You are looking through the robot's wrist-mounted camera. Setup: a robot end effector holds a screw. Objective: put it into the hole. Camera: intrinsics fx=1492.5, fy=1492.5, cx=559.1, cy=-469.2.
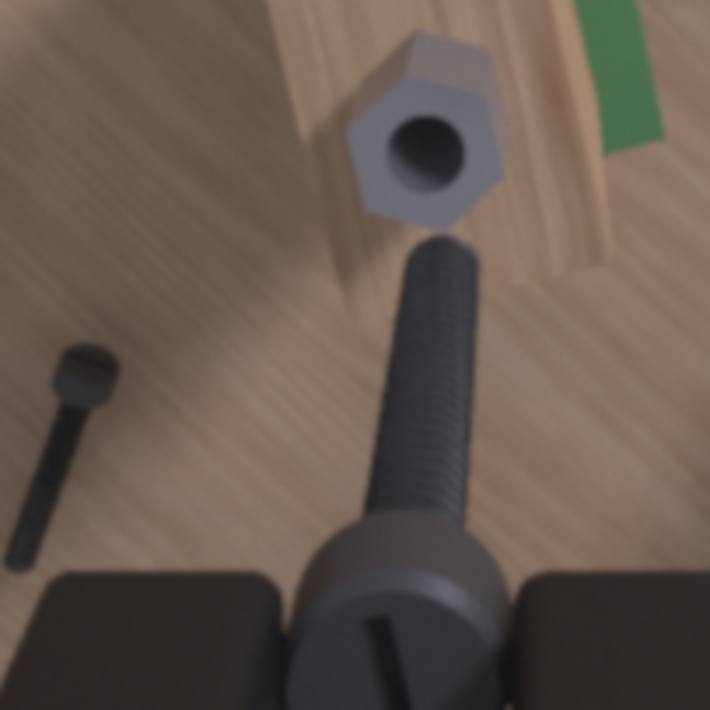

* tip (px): (442, 271)
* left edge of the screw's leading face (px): (403, 265)
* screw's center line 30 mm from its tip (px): (408, 561)
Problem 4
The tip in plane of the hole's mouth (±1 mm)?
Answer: no
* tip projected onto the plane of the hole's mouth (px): (456, 152)
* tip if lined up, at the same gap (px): (406, 272)
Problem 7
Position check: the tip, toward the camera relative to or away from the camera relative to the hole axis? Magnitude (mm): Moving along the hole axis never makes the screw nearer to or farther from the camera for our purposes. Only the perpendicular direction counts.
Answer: toward, 0.5 mm
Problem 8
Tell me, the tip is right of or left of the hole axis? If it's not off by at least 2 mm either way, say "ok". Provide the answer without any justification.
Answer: right
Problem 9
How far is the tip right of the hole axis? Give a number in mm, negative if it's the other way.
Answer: 2.7
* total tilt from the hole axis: 0.2 degrees
